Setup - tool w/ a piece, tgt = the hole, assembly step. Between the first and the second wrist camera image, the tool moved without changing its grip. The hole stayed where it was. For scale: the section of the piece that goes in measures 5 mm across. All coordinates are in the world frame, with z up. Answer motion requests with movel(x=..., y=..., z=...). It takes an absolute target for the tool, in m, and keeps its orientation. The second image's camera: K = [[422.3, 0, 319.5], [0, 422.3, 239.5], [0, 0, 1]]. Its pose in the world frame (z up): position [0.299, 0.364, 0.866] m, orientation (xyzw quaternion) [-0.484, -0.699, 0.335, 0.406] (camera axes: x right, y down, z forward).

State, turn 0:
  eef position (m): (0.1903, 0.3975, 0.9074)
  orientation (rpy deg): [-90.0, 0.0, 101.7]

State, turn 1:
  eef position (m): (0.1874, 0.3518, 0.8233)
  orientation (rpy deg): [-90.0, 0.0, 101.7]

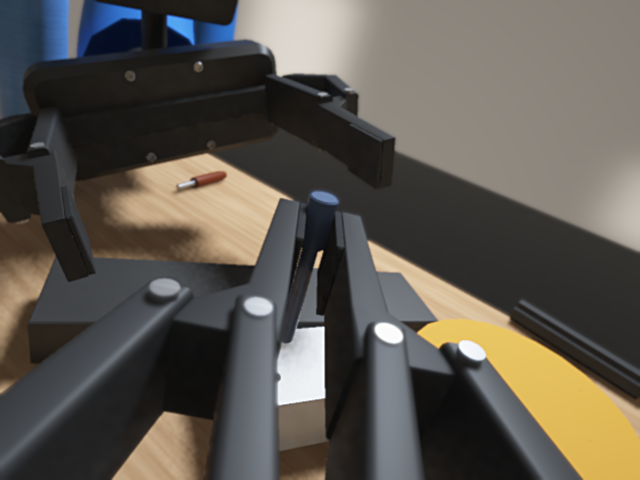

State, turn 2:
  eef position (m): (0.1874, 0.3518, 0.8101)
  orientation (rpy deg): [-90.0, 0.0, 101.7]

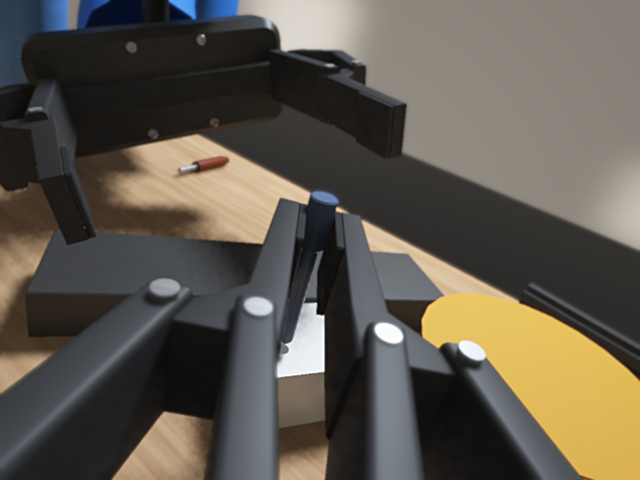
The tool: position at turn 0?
(0.1903, 0.3975, 0.9074)

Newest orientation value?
[-90.0, 0.0, 101.7]

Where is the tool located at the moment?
(0.1874, 0.3518, 0.8101)

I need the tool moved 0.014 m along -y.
movel(x=0.1874, y=0.3378, z=0.8101)
